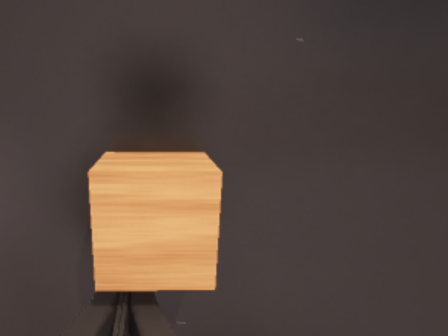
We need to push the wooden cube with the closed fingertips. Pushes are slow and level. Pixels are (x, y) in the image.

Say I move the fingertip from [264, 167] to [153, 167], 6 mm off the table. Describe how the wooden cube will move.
It slides, and turns counterclockwise by about 45° (seen from above).
